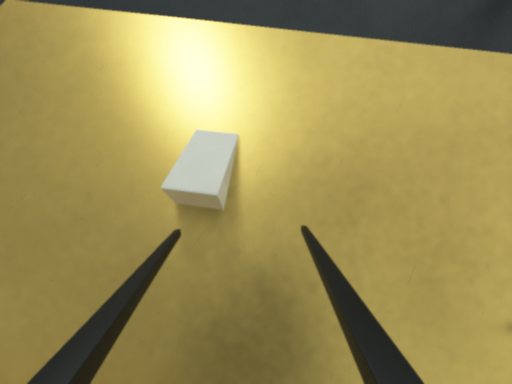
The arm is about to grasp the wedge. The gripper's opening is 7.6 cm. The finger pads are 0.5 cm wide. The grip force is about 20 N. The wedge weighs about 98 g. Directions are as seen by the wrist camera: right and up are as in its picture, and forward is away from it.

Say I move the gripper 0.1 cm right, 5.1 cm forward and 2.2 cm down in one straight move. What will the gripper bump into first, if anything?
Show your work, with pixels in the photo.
Path of the gripper's tip: (240, 230) to (245, 245)
Height above the table: 8.5 cm to 2.9 cm
Nothing is in the way.
Answer: Nothing

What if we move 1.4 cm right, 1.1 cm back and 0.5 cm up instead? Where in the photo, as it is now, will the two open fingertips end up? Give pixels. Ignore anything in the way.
(198, 226) and (329, 222)

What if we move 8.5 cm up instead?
(180, 98) and (301, 94)

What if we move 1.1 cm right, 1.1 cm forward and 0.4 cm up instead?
(202, 223) and (314, 219)

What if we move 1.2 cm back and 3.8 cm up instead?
(174, 169) and (305, 166)
